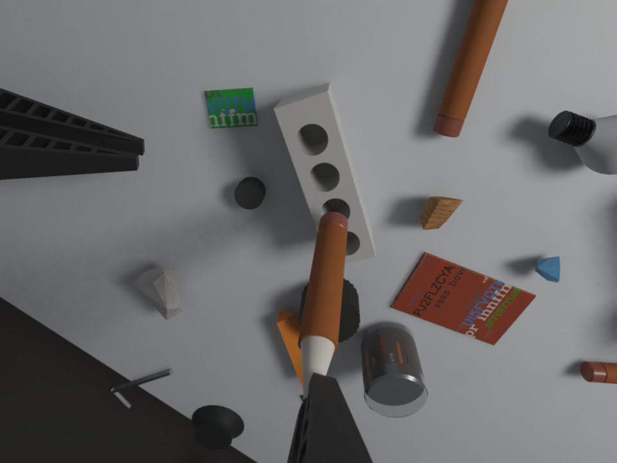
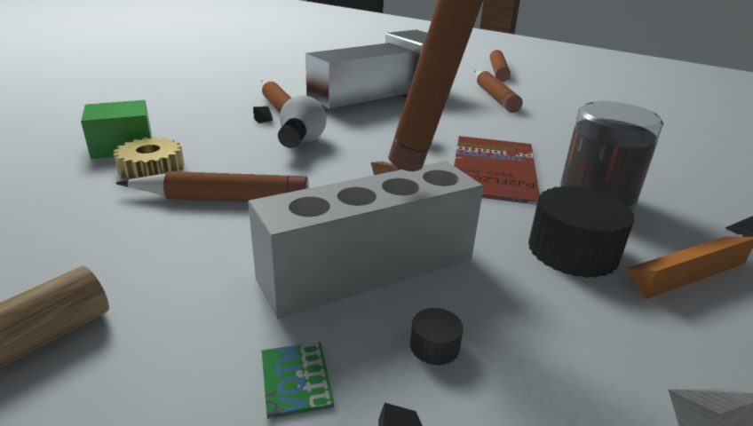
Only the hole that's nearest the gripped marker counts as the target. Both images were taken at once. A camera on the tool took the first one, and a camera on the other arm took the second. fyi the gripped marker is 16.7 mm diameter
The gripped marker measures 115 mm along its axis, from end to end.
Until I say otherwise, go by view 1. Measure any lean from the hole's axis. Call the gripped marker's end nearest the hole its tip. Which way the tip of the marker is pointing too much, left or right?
It points too much to the right.
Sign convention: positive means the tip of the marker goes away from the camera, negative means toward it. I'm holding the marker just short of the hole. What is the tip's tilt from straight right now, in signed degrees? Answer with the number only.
-12.8
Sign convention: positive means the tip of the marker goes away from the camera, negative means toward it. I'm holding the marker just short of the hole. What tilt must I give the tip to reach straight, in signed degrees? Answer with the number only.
12.8
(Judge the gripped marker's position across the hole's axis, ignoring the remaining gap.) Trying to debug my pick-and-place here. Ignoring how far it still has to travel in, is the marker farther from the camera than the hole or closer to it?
Farther
